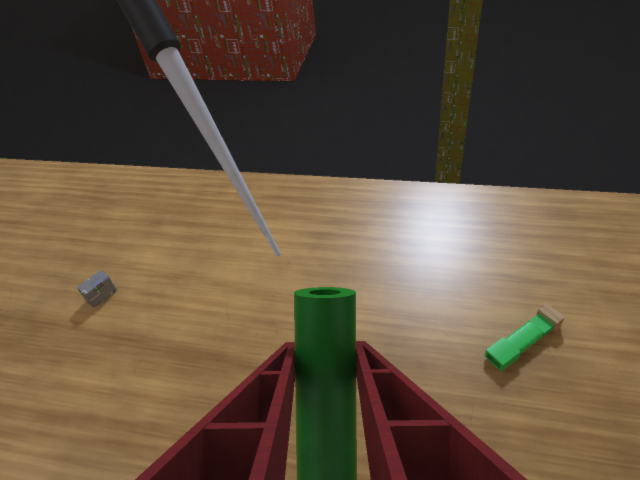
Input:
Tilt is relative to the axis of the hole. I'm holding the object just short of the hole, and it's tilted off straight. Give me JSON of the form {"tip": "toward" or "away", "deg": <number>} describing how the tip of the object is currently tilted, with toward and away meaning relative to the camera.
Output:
{"tip": "toward", "deg": 12}
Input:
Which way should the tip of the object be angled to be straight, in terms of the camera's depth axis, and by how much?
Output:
Away from the camera, 12°
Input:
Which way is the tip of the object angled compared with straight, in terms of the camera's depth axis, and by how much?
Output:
Toward the camera, 12°
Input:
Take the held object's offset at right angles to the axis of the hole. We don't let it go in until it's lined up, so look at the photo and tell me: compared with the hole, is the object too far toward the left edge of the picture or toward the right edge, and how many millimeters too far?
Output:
Toward the left edge, 9.6 mm
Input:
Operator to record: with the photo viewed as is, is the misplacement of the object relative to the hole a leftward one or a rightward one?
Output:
Leftward
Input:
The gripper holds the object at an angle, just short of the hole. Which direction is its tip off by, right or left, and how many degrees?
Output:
Right, 29 degrees
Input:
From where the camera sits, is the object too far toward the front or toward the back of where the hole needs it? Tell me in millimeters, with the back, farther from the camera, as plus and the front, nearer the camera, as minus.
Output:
-5.9 mm
